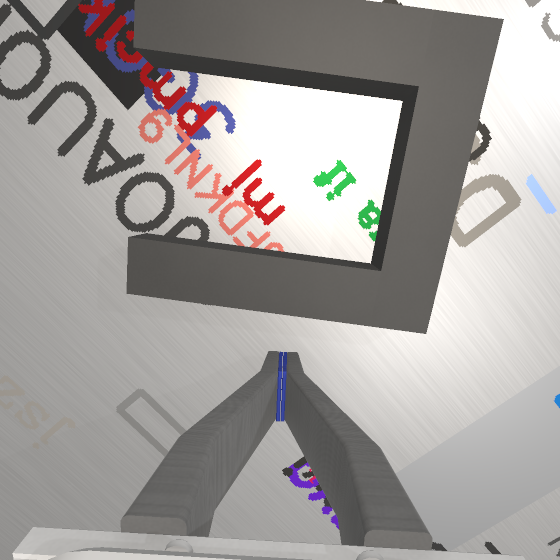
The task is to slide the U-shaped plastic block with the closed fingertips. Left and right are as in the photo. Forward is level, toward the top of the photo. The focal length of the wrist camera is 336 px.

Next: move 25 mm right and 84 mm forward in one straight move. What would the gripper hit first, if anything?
The U-shaped plastic block

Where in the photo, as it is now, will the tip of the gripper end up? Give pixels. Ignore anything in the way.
(347, 176)

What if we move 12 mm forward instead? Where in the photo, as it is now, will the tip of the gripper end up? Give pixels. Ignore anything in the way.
(282, 349)
